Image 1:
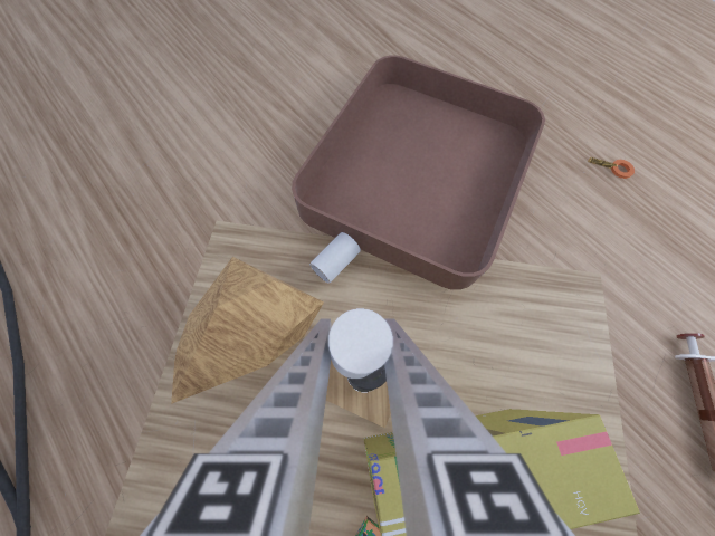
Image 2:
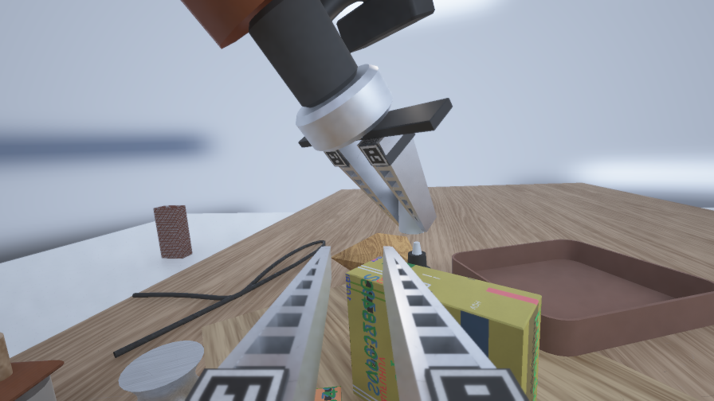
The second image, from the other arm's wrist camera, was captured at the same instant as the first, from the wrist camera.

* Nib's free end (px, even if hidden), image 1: (370, 360)
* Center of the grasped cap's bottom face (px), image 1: (355, 352)
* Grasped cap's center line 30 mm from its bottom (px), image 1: (360, 342)
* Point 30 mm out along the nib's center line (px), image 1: (375, 351)
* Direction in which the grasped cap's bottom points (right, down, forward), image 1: [-0.06, 0.36, 0.93]
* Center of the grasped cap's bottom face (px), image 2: (411, 230)
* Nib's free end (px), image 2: (416, 242)
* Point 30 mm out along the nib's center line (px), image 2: (415, 205)
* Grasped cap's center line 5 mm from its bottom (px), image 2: (411, 224)
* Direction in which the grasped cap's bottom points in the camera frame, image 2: [0.04, 0.98, 0.20]
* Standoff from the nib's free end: 8.0 mm
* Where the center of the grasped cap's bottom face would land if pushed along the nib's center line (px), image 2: (412, 240)
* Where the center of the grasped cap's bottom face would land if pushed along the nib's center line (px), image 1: (355, 355)
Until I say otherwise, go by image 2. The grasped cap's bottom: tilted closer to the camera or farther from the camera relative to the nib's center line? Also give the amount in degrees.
Farther, 2°
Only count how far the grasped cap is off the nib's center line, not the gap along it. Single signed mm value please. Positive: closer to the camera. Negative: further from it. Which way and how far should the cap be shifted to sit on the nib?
6.3
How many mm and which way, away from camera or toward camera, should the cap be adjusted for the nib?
6.3 mm toward the camera.
